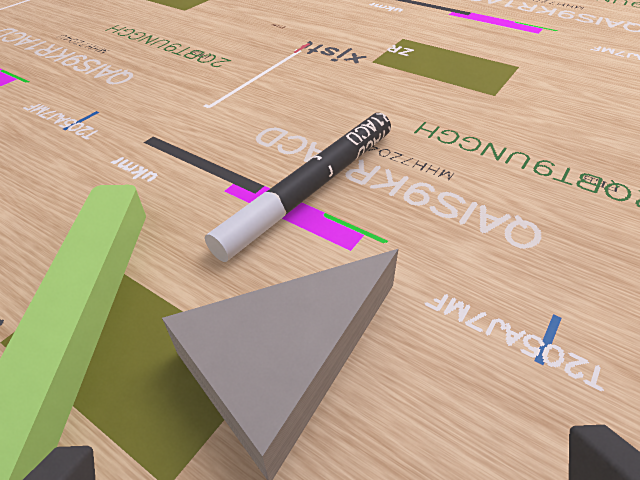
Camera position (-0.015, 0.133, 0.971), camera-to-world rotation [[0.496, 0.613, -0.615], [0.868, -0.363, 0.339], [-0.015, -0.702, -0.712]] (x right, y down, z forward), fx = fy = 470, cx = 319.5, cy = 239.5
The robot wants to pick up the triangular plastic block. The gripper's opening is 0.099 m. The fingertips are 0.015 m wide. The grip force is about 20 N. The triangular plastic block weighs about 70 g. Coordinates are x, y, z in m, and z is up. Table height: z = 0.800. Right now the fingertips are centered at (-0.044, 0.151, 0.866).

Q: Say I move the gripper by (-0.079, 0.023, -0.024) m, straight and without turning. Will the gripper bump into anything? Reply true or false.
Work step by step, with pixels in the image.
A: Path of the gripper's tip: (333, 474) to (276, 266)
Height above the table: 0.066 m to 0.042 m
Nothing is in the way.
Answer: false

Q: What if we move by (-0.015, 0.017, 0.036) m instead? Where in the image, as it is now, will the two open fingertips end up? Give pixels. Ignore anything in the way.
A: (108, 296) and (635, 277)

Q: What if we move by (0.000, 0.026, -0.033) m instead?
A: (236, 472) and (590, 457)

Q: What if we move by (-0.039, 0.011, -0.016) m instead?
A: (126, 358) and (463, 345)

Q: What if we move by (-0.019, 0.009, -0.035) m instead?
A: (157, 445) and (493, 431)

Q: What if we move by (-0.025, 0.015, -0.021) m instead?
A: (158, 397) and (504, 384)
